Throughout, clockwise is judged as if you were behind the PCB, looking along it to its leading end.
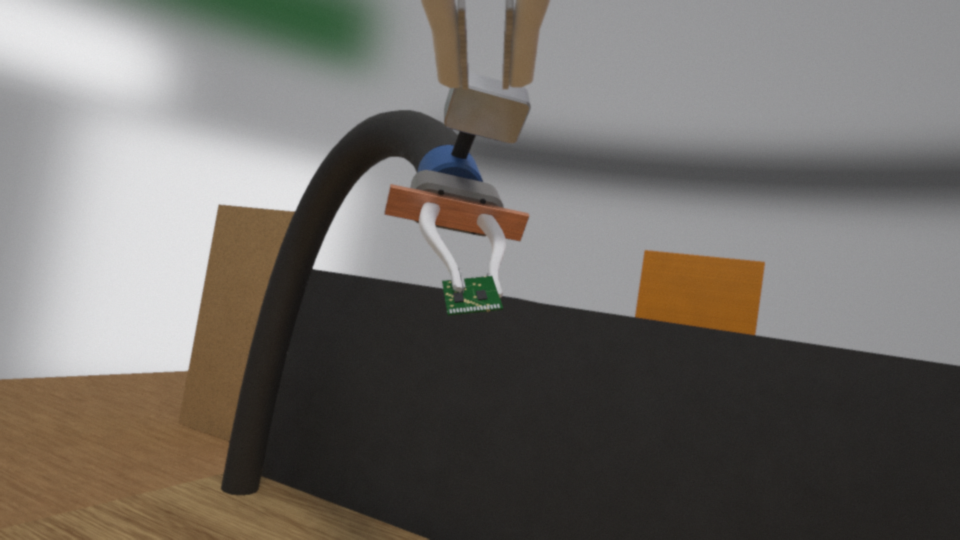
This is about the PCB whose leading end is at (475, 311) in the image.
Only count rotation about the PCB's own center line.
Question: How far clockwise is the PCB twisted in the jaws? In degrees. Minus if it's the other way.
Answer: 18
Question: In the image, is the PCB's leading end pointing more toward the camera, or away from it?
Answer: toward
